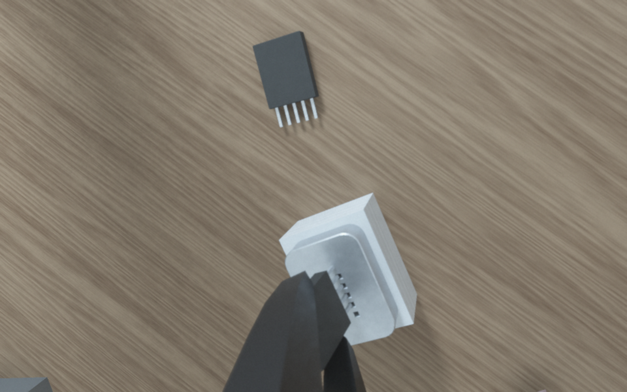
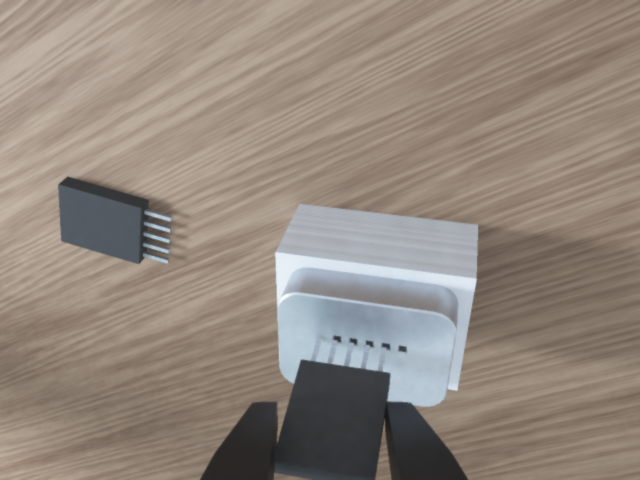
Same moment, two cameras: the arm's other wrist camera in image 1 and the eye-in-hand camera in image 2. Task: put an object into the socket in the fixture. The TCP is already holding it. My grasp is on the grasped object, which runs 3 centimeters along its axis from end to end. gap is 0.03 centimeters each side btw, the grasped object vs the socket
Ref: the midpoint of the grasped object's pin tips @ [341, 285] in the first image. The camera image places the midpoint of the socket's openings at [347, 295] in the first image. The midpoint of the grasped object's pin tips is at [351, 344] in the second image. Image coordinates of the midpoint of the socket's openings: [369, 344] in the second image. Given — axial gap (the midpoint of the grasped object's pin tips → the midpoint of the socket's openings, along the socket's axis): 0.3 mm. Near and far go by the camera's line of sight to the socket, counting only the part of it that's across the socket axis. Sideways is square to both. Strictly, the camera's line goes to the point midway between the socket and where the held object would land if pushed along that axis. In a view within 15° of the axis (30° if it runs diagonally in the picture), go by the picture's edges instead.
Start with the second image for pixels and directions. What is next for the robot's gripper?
Tilt the object's back end 9 degrees towards the camera, pivoting on its leading end. Shift the object 3.8 mm right and 0.9 mm towards the camera. Then slide it straight in.
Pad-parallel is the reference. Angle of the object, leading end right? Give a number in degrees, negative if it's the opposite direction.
12
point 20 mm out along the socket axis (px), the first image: [333, 328]
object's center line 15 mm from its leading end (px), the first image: [323, 311]
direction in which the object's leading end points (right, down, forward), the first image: [0.41, -0.32, 0.85]
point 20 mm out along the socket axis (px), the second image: [353, 415]
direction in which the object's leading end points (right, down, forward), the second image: [0.20, -0.67, 0.72]
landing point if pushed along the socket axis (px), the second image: [351, 343]
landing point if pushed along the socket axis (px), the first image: [341, 285]
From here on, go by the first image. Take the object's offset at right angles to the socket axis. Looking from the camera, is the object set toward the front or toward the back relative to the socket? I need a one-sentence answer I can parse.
It is set toward the front.
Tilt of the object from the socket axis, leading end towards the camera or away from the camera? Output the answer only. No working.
towards
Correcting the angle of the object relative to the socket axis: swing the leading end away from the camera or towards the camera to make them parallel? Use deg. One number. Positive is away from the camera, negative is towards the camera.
7
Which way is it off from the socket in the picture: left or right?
Left
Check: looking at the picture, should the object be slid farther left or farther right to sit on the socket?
Farther right
